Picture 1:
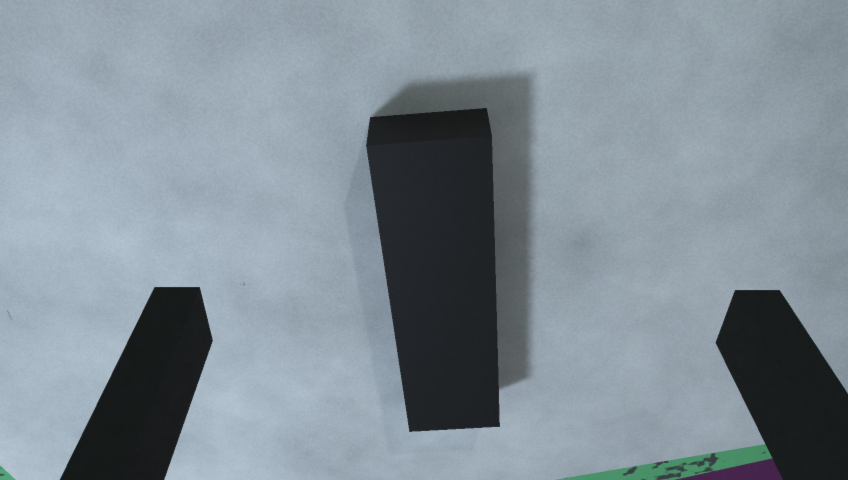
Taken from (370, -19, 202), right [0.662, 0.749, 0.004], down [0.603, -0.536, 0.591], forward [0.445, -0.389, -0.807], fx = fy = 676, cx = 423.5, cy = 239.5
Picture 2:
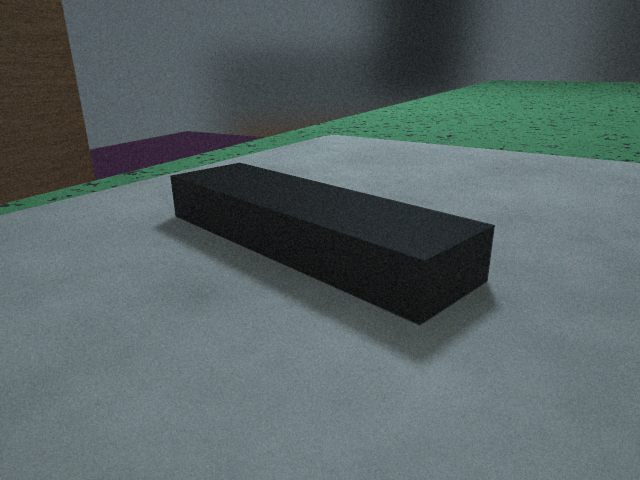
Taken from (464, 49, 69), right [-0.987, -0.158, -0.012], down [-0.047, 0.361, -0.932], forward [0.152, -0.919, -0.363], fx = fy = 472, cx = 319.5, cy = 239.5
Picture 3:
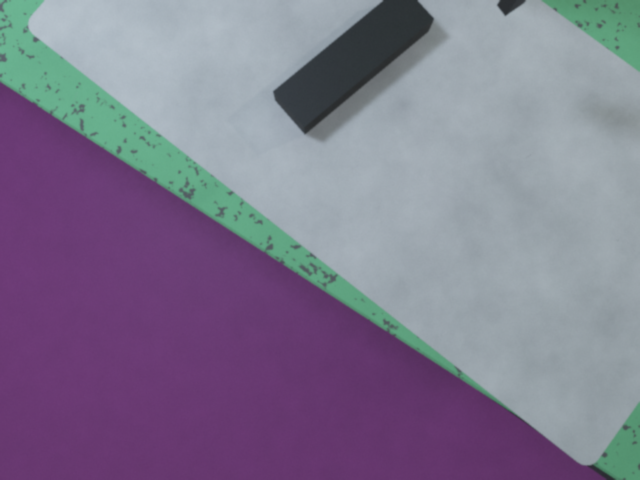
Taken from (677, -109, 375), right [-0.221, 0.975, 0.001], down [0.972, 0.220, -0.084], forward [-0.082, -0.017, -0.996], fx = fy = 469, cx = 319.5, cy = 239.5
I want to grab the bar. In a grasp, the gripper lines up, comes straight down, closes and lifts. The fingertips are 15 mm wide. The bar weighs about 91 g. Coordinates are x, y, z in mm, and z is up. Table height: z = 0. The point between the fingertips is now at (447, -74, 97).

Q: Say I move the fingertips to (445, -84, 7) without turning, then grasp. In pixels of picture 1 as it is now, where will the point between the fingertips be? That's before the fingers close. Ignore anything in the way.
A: (424, 129)

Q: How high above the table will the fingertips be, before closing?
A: 7 mm

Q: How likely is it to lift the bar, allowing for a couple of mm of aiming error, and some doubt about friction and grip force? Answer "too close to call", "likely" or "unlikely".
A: likely

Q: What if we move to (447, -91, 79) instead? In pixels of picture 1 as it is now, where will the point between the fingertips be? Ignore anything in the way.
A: (408, 290)

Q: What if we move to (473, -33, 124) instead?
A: (765, 380)

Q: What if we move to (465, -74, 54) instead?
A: (499, 237)

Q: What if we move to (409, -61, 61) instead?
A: (396, 71)

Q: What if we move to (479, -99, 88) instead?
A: (468, 403)

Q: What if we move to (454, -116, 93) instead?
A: (351, 398)

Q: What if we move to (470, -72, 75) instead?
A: (529, 298)

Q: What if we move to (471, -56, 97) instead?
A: (605, 330)
